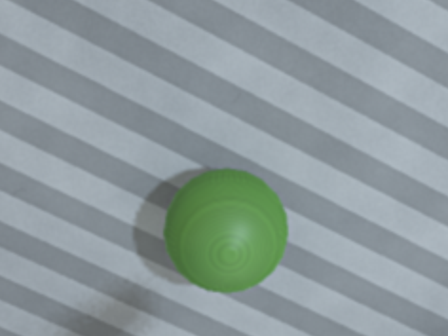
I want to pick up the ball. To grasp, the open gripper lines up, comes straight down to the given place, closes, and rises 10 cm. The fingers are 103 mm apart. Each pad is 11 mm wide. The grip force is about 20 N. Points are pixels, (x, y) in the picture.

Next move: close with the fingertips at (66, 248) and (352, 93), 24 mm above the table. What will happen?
It slips out as the fingers close.
